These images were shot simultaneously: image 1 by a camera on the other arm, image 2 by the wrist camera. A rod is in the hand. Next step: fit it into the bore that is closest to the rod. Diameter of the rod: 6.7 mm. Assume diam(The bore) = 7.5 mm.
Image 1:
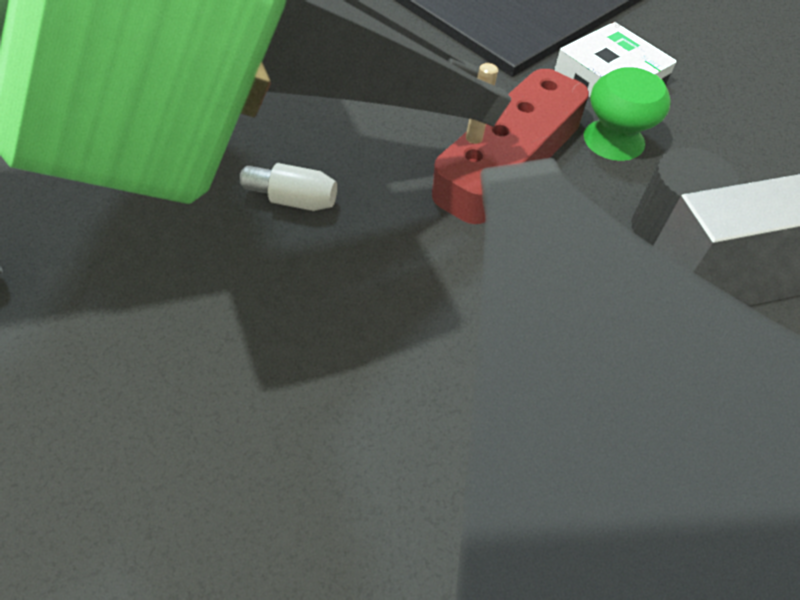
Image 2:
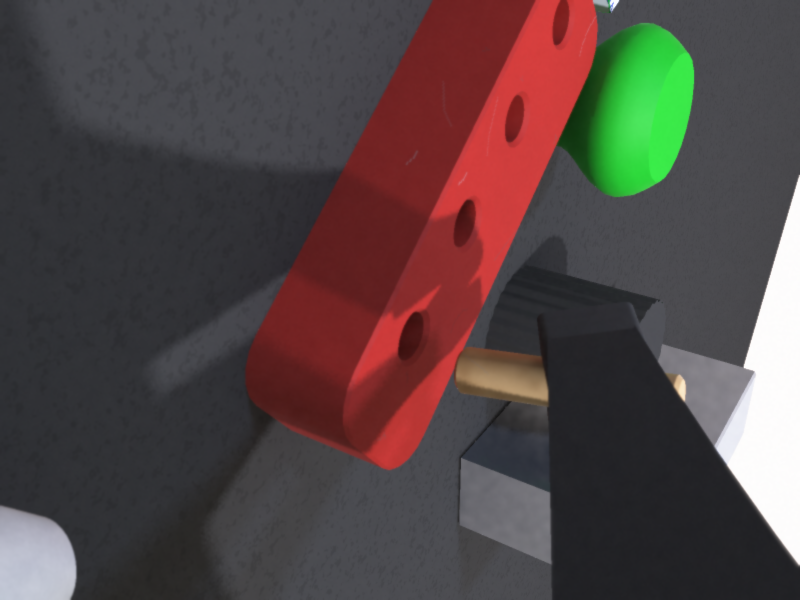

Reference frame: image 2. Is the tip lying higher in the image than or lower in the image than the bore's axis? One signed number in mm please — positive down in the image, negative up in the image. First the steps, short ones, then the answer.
Tip at (461, 369), bore at (414, 337)
Gap along the axis ≈ 9.1 mm
Pushed straight in, it lands at (407, 351)
Its miss has a component of 15.2 px down in the image
Scale that way ≈ 6.8 px/mm
Offset = 15.2 / 6.8 = 2.2 mm
So: 2.2
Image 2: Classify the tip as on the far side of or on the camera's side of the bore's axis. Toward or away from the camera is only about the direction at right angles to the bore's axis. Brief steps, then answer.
Image 2: tip at (461, 369), bore at (414, 337)
Image 1: tip at (473, 139), bore at (474, 154)
Let g be the gap along the axis, d the offset away from image 2's camera, and s the offset downward in image 2
s ≈ 2.2 mm
In image 2 it looks 7.8 mm out along the axis: 0.89 g + 0.45 d = 7.8
In image 1 it looks -1.1 mm across the axis (right is positive): 0.97 d - 0.23 s = -1.1
Solving: g = 9.1 mm, d = -0.6 mm
So: camera's side
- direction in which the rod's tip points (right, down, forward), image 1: [-0.10, 0.68, 0.72]
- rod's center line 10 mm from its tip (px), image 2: (528, 379)
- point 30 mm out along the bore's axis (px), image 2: (607, 400)
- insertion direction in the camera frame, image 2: [-0.84, -0.26, 0.47]
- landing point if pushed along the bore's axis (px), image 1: (471, 157)
